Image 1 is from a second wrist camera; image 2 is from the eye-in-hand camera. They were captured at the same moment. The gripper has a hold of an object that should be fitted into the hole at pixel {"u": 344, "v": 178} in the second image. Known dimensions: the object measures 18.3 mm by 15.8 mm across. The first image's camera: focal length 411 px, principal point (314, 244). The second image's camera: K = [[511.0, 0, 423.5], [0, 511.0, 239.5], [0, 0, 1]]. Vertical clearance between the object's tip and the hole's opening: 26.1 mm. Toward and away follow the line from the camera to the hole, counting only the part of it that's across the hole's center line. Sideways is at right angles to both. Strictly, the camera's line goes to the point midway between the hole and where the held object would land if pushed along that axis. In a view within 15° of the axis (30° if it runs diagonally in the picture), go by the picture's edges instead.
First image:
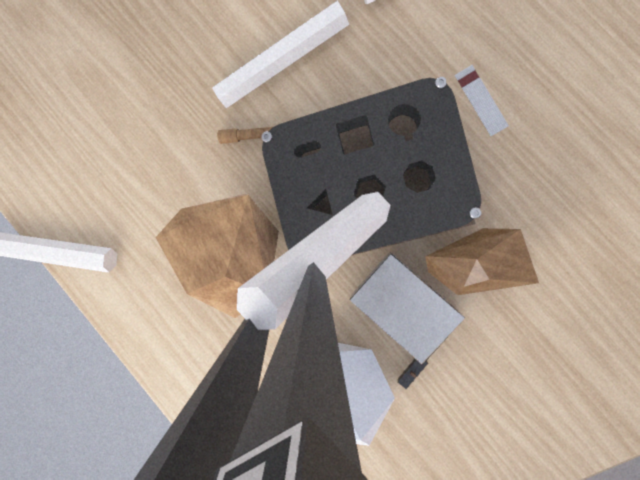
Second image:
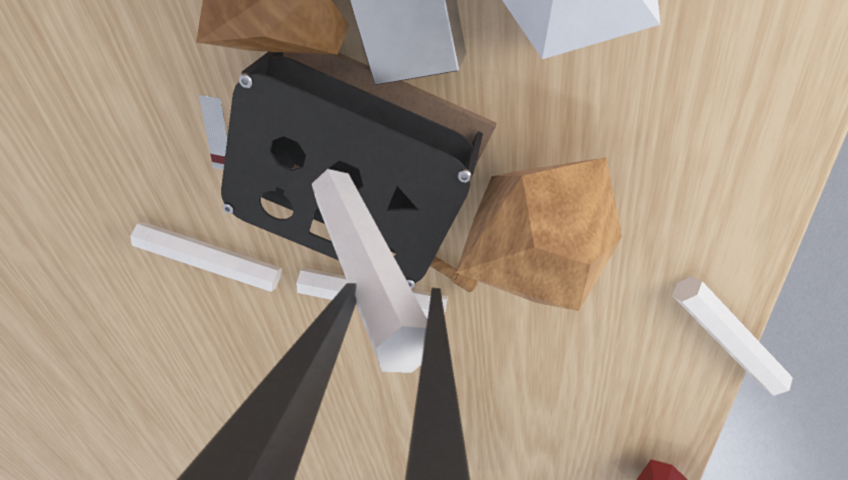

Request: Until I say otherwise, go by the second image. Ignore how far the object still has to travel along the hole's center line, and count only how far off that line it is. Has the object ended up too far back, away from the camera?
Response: No
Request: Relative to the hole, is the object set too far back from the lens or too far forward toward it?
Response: Too far forward toward the lens, 12 mm.
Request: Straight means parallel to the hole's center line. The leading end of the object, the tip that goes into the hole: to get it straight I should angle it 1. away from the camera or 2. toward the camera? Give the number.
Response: 2
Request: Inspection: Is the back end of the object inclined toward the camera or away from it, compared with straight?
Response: The back end is inclined 22° toward the camera.
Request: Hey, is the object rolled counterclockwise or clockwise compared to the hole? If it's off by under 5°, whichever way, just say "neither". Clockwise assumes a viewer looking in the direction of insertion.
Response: neither
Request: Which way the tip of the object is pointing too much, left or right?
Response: It points too much to the left.
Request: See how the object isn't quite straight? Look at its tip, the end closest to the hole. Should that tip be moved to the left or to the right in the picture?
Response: Right
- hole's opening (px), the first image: (369, 190)
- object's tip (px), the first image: (374, 208)
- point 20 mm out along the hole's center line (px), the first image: (368, 186)
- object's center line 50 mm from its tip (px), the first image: (329, 246)
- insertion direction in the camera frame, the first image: [0.16, -0.03, 0.99]
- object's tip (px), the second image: (332, 188)
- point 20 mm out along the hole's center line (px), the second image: (330, 201)
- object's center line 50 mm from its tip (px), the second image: (360, 249)
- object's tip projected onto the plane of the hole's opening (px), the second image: (351, 158)
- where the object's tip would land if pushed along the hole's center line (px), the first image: (374, 210)
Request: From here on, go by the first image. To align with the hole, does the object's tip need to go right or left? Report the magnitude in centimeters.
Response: left, 0.3 cm
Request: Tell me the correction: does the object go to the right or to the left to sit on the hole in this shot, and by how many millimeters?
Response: To the left, 3 millimeters
